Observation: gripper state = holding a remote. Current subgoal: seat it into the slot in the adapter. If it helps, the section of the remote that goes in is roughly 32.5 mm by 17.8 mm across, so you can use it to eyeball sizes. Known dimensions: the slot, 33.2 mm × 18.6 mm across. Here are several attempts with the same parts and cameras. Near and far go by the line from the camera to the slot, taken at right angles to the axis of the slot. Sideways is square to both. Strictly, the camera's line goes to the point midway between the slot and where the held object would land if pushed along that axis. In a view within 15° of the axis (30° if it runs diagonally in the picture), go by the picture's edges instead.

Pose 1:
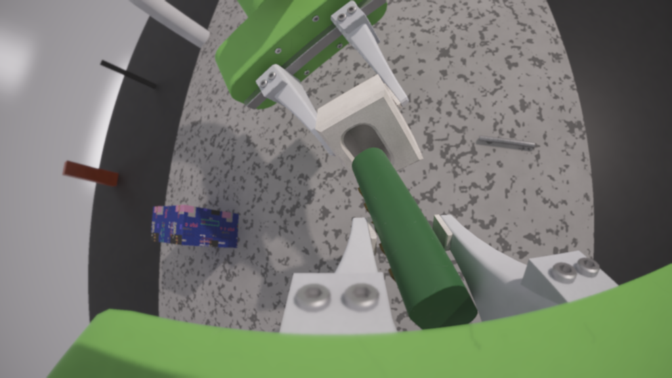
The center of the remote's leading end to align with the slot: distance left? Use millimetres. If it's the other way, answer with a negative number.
3
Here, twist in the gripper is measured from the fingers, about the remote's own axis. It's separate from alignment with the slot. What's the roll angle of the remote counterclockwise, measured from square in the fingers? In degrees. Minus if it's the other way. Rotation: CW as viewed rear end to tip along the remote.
32
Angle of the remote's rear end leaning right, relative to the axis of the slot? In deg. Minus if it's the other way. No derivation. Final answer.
10
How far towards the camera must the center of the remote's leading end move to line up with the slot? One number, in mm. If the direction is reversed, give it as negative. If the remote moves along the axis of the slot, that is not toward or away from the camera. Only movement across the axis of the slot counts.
2
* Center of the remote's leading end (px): (377, 175)
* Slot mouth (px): (368, 151)
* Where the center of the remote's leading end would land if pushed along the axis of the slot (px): (373, 154)

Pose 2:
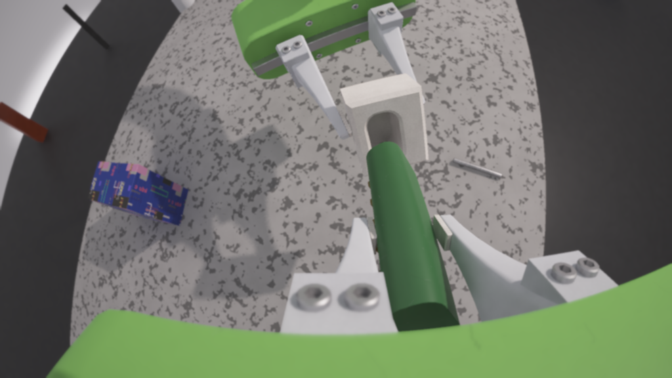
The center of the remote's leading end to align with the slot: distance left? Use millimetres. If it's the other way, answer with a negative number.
-4
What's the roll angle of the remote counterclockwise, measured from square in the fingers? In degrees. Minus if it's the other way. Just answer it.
32
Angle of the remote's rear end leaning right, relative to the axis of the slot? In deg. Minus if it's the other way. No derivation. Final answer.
-6
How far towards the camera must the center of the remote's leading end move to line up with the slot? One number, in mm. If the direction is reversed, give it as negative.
1
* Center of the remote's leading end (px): (392, 168)
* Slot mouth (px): (386, 140)
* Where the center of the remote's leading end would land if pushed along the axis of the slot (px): (381, 144)

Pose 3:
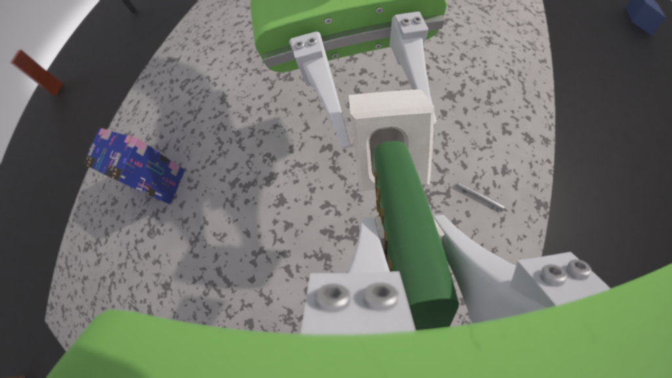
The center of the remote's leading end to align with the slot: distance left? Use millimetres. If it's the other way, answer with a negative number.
0
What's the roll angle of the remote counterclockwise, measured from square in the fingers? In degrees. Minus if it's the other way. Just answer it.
6
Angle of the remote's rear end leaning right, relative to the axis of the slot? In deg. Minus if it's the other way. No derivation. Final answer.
0
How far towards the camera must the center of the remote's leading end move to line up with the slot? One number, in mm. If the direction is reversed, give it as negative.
0
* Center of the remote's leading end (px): (391, 169)
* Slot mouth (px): (388, 157)
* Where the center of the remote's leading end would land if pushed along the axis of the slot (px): (388, 157)

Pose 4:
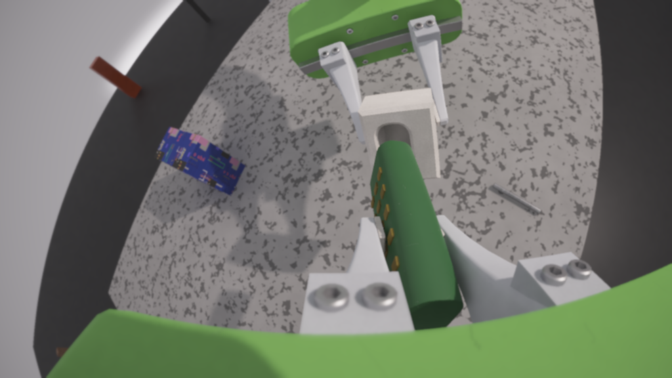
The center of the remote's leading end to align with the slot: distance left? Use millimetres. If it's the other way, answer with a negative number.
-1
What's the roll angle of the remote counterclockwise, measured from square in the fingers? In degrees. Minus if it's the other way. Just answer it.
-7
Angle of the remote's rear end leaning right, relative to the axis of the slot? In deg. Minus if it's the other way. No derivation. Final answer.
14
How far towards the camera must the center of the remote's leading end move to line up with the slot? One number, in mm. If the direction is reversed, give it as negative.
-5
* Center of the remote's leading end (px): (390, 168)
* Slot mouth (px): (395, 151)
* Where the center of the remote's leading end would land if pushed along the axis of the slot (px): (394, 144)

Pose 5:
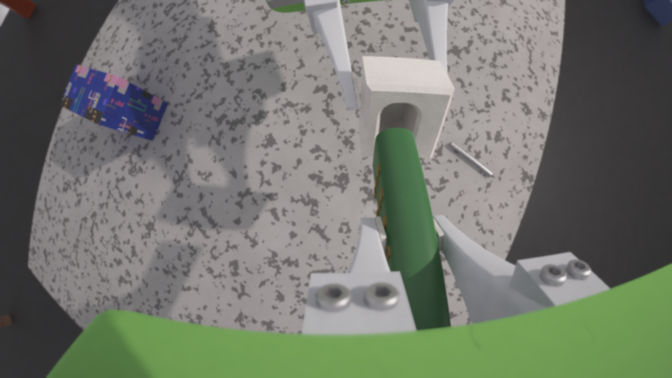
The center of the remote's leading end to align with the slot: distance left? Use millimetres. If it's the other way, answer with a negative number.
-4
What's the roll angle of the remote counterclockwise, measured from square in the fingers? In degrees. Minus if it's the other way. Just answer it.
0
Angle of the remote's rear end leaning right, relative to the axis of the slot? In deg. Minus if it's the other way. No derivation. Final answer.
1
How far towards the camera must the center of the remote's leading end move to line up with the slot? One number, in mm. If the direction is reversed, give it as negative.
-2
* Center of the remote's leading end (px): (392, 152)
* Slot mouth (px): (397, 130)
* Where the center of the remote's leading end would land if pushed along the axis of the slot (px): (388, 129)

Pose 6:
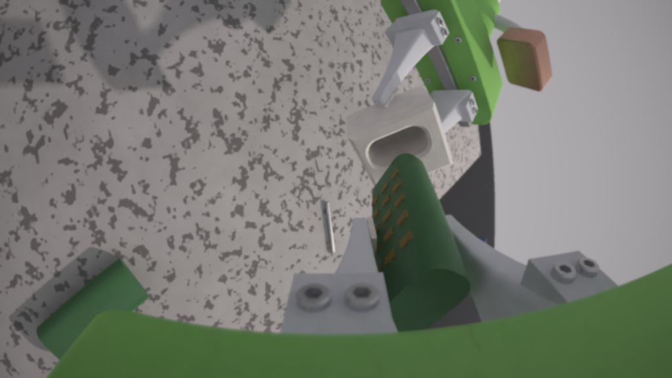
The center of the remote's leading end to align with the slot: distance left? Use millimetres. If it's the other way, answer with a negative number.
-5
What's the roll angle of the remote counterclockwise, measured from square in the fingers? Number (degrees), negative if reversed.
-31
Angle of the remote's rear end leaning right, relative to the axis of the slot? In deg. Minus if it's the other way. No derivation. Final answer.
-1
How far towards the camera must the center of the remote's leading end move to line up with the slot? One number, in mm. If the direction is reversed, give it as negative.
9
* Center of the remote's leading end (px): (398, 181)
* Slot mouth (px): (399, 148)
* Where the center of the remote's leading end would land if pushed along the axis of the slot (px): (393, 164)

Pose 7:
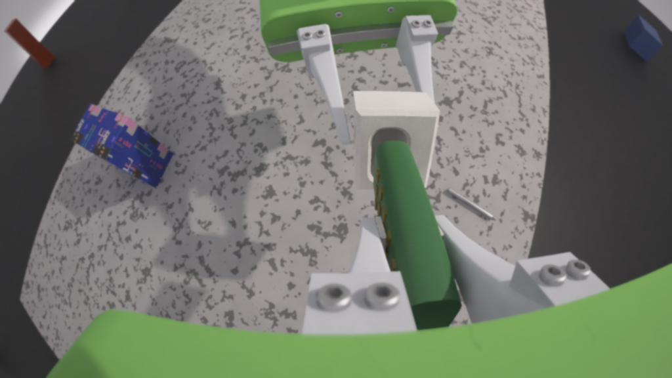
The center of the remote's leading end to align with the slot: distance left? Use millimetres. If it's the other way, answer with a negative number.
0
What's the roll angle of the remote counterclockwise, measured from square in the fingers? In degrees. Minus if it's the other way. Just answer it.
0
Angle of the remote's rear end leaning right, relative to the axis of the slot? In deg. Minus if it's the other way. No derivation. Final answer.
0
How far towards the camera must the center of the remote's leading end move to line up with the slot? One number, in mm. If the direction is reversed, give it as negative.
0
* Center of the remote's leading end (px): (391, 168)
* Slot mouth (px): (388, 158)
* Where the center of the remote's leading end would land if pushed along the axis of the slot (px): (388, 158)

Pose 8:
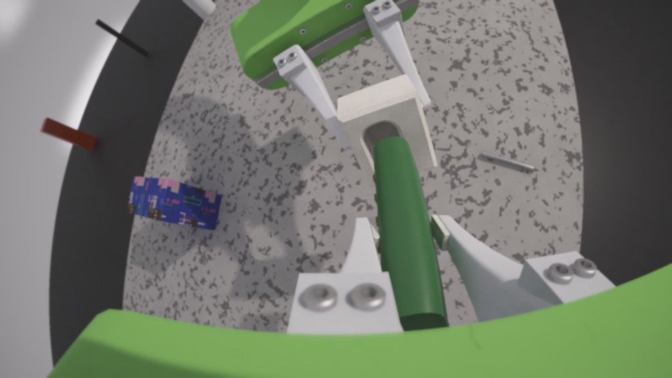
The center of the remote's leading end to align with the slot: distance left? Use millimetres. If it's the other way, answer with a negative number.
3
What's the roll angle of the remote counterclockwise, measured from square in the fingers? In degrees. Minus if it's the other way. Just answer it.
24
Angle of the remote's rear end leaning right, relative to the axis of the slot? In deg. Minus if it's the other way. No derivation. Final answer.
-3
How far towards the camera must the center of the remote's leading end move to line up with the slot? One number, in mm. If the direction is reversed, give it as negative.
-1
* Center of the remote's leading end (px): (396, 163)
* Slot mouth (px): (386, 150)
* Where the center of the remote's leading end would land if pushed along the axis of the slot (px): (392, 148)
